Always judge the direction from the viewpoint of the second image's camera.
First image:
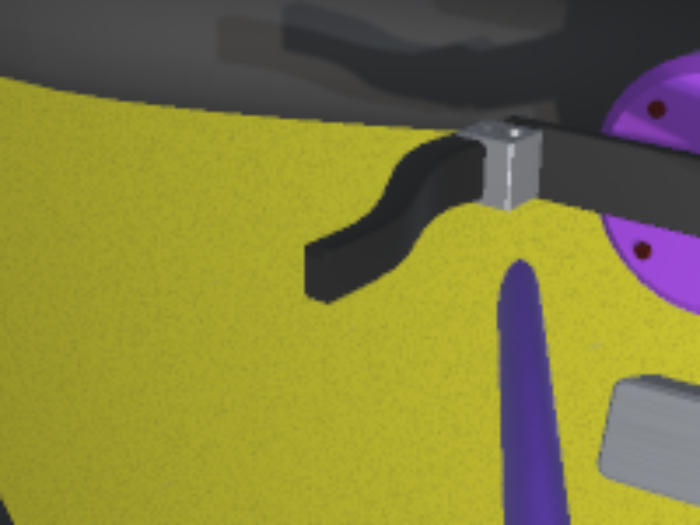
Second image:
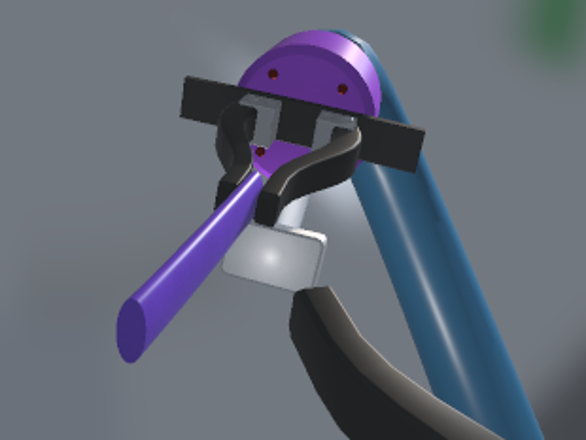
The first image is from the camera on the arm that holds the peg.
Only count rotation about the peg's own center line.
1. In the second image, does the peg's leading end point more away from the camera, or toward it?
Toward
